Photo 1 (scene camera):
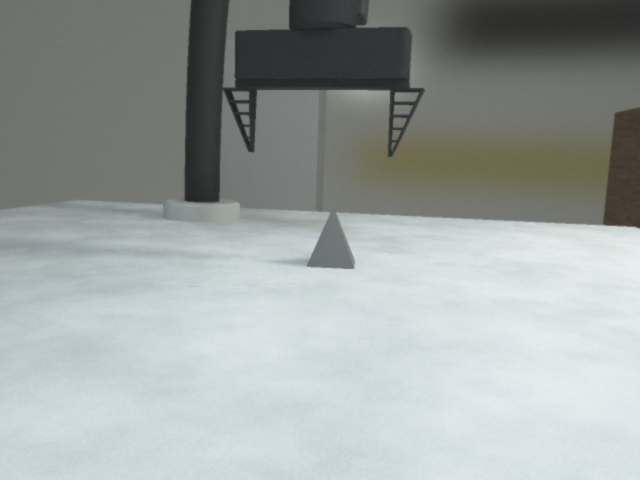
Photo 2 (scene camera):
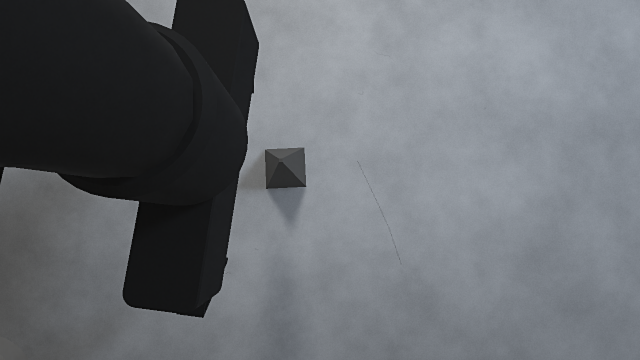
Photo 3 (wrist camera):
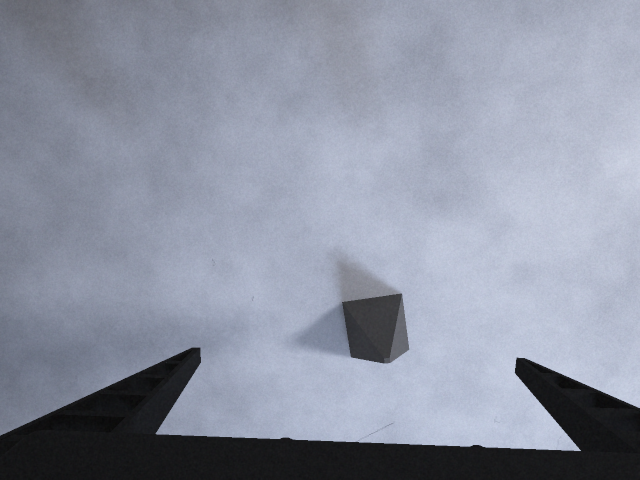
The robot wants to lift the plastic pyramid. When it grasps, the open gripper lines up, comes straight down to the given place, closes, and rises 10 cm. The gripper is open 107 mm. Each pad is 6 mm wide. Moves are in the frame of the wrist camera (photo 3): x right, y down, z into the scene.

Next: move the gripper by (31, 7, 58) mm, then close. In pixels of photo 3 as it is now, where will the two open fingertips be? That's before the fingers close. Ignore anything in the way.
(300, 331) and (512, 337)

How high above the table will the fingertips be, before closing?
23 mm

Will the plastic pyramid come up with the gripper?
Yes.

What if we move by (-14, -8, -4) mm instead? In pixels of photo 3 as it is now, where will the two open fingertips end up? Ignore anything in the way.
(155, 333) and (480, 343)

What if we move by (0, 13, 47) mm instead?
(234, 349) and (458, 357)
